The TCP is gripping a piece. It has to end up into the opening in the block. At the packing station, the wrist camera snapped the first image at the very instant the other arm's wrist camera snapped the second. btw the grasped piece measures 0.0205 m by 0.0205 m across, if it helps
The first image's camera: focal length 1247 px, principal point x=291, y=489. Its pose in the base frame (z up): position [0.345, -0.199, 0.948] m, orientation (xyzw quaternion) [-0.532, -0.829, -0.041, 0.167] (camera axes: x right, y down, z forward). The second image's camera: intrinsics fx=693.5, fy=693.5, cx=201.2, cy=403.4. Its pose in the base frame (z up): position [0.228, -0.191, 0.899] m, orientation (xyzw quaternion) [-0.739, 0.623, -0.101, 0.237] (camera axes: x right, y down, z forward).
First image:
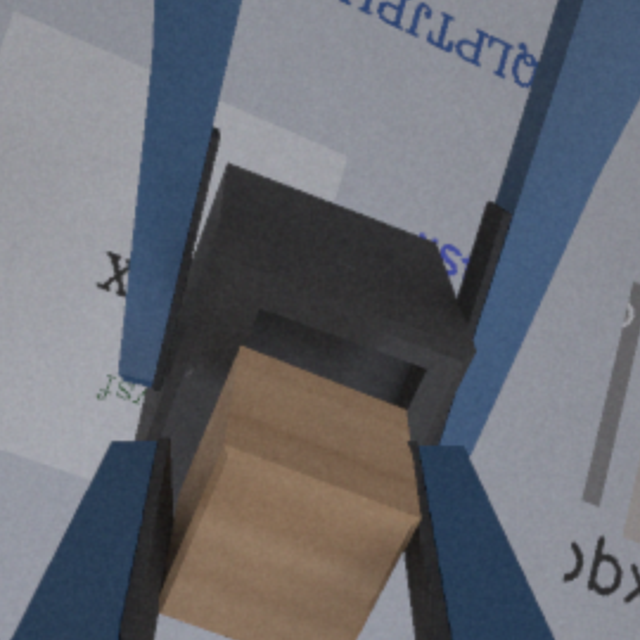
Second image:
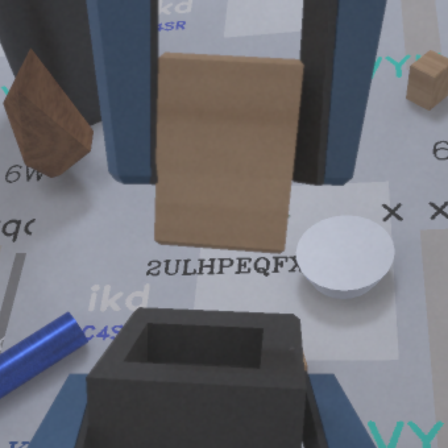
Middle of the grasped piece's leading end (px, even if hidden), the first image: x=290, y=449
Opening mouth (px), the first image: x=311, y=415
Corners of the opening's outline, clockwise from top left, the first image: x=259, y=308, x=427, y=369, x=358, y=514, x=199, y=460
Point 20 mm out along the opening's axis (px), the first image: x=315, y=486
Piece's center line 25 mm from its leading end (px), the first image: x=284, y=558
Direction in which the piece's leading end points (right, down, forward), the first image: [0.03, -0.47, 0.88]
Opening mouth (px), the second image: x=198, y=343
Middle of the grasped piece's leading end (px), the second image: x=224, y=238
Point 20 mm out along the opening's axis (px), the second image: x=200, y=234
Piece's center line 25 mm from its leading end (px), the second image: x=235, y=76
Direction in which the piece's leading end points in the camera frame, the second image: [-0.05, 0.92, 0.40]
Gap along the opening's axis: 20.1 mm
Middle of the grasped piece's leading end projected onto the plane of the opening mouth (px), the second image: x=221, y=351
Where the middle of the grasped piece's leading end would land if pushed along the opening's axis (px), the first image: x=289, y=381
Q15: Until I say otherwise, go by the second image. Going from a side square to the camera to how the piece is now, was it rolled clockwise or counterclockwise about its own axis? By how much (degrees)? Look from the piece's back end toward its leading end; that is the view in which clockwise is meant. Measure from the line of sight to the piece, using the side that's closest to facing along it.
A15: Clockwise, 5°
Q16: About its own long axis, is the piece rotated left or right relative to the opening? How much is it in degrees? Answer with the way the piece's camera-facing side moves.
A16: Left, 1°
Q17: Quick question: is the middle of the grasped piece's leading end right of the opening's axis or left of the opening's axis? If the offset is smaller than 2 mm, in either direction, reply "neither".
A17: Right
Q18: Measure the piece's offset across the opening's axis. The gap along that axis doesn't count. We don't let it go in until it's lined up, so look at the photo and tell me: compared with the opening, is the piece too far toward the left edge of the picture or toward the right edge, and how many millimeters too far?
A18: Toward the right edge, 4.3 mm
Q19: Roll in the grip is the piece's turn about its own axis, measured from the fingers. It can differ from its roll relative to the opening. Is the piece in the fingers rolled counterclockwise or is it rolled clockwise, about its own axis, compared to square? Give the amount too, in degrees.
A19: Clockwise, 21°
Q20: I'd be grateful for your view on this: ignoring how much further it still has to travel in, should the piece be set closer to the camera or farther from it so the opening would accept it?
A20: farther
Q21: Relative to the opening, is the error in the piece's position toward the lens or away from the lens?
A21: Toward the lens
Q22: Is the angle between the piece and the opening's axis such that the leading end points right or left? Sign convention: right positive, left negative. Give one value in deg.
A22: -2
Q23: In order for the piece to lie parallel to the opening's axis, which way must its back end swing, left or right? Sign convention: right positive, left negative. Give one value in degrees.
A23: -2
